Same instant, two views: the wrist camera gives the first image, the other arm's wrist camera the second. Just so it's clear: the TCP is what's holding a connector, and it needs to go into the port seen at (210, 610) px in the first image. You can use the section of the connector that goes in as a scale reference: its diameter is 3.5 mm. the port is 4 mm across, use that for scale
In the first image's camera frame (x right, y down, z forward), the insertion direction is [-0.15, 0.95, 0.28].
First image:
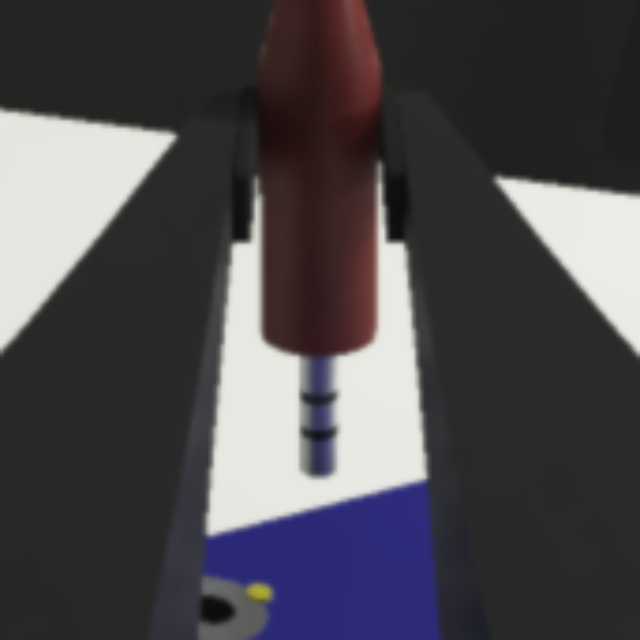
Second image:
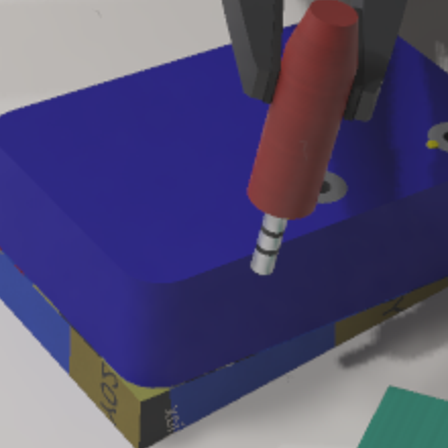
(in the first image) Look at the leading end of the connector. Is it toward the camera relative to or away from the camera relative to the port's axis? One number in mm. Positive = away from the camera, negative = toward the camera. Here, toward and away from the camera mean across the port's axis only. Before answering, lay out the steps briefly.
The first image: tip at (318, 473), port at (210, 610)
The second image: tip at (261, 269), port at (318, 186)
Let g be the gap along the axis, d the offset away from the first image's camera, and s the offset to the right in the first image
s ≈ 7.3 mm
In the first image it looks 13.2 mm out along the axis: 0.84 g + 0.54 d - 0.01 s = 13.2
In the second image it looks -13.5 mm out along the axis: 0.82 g - 0.58 d = -13.5
Solving: g = 0.4 mm, d = 23.9 mm
Answer: +23.9

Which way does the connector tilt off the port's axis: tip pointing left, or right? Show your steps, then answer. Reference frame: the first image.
Tip at (318, 473)
30 mm back along its center line: (318, 163)
If it were straight, that would be at (369, 167)
The difference has a component of 50.5 px left
At about 11.52 px/mm, that's 50.5 / 11.52 = 4.4 mm
Its tail end leans asin(4.4 / 30) = 8° that way, so its tip points right
Answer: right
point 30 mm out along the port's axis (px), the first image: (262, 264)
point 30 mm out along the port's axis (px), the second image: (337, 24)
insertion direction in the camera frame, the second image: [-0.08, 0.74, 0.67]
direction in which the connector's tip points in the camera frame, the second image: [-0.22, 0.72, 0.66]
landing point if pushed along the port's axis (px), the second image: (261, 271)
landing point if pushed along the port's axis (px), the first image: (318, 476)

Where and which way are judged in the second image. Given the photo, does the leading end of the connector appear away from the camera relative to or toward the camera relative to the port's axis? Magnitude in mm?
toward, 23.8 mm
